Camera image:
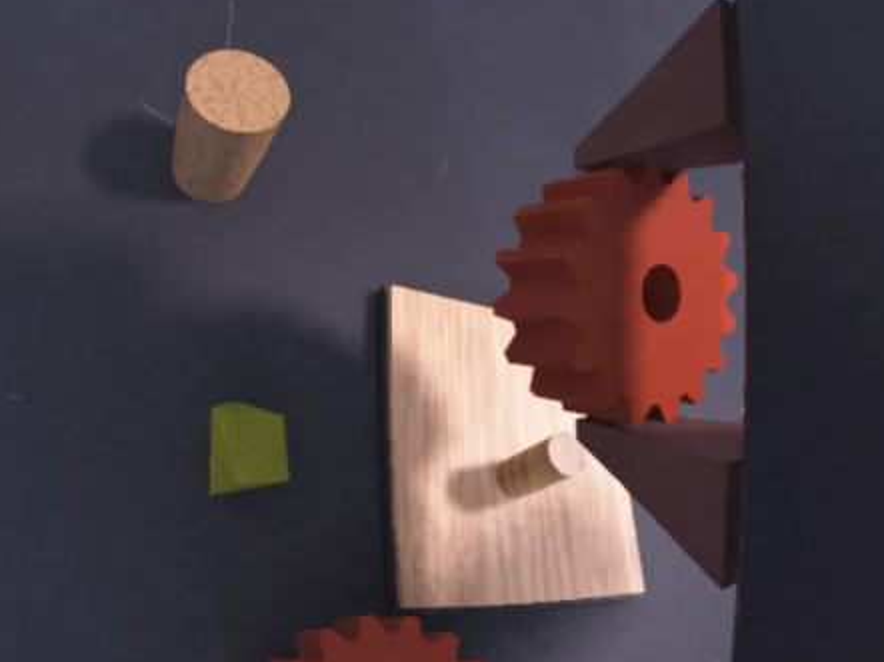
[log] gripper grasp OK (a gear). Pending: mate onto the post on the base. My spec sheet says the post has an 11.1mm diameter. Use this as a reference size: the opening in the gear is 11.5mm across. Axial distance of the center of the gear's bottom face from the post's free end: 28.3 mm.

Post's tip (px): [567, 453]
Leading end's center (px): [591, 293]
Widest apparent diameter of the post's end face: 47 px
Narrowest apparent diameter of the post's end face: 35 px
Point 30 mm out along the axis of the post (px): [655, 411]
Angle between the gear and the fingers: 0.0°
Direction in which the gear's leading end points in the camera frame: [-0.68, 0.00, 0.73]
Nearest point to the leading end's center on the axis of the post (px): [649, 414]

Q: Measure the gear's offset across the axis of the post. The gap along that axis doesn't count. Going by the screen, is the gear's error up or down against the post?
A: The error is up on the screen.

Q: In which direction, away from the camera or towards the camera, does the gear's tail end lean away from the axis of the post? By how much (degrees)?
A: Towards, 9.9°

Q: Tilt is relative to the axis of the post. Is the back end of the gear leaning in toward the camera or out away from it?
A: toward

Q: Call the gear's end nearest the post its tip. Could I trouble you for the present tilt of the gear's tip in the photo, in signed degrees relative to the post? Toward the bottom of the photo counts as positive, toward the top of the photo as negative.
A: -24.9°

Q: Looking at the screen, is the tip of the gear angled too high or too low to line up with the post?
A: Too high
